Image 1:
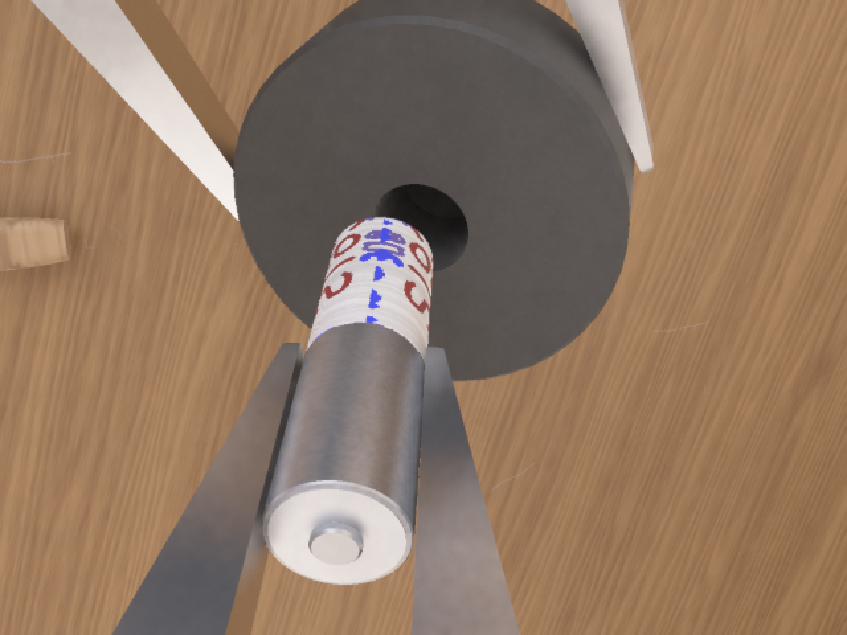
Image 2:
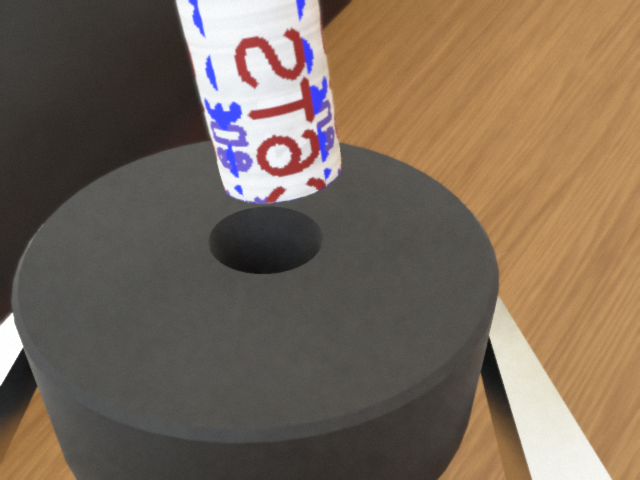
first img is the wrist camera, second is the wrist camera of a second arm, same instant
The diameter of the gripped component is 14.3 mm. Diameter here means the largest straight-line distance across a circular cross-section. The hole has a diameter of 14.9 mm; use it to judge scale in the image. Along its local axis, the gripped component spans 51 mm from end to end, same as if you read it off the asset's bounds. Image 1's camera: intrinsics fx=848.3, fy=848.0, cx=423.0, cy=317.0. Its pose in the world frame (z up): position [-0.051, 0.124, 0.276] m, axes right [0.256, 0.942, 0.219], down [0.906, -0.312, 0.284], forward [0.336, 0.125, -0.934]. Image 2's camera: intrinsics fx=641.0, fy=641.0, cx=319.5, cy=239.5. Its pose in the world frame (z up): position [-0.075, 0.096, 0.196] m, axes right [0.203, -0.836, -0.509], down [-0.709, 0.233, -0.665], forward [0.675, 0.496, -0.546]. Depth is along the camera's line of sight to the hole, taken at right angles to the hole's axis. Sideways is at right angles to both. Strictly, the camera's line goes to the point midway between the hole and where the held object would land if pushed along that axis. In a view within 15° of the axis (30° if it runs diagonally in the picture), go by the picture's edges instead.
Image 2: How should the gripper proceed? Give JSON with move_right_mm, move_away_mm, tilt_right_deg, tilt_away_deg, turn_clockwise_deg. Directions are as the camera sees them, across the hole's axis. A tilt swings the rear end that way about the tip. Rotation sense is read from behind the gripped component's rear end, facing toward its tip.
{"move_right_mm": -2.4, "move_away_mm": 1.6, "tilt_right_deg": 9, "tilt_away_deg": -6, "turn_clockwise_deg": 0}
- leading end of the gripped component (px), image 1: [382, 260]
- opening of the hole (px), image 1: [419, 229]
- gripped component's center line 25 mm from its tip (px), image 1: [364, 370]
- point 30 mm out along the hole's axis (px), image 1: [361, 345]
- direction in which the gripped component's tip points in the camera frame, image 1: [0.05, -0.57, 0.82]
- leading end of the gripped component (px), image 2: [283, 176]
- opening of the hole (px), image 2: [266, 237]
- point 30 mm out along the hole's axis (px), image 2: [254, 1]
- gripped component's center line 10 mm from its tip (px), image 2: [267, 96]
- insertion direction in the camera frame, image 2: [-0.01, 0.81, 0.59]
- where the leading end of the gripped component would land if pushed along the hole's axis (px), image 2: [285, 244]
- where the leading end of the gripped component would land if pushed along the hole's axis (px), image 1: [400, 227]
